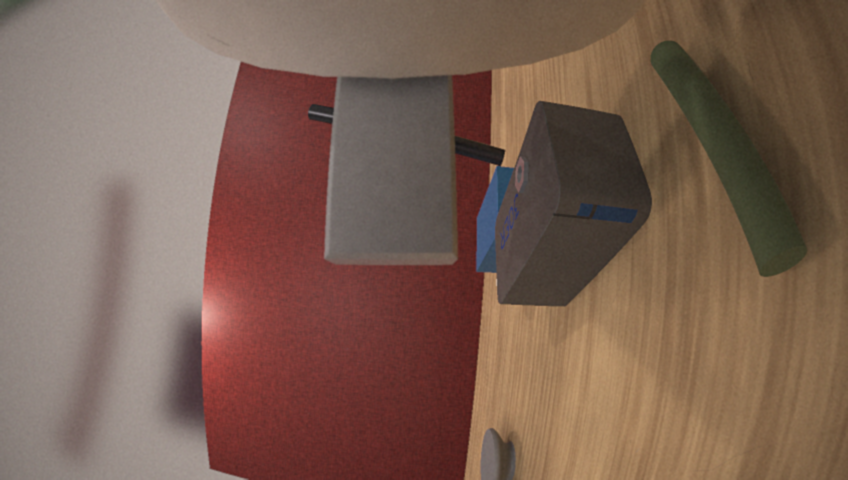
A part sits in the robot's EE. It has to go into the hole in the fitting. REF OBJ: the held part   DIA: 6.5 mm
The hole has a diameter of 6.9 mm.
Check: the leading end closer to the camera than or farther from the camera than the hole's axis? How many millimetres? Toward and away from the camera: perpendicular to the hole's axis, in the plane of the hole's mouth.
4.4 mm closer

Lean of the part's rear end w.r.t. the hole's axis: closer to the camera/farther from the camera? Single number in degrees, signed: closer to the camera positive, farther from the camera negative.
-5

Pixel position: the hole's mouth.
(519, 174)

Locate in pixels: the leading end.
(502, 158)

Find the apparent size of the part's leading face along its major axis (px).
17

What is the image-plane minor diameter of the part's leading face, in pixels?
2

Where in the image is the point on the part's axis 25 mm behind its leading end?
(436, 139)

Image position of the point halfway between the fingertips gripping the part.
(409, 139)

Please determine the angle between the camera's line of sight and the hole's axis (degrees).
76

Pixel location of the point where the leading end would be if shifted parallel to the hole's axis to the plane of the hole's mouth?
(523, 160)
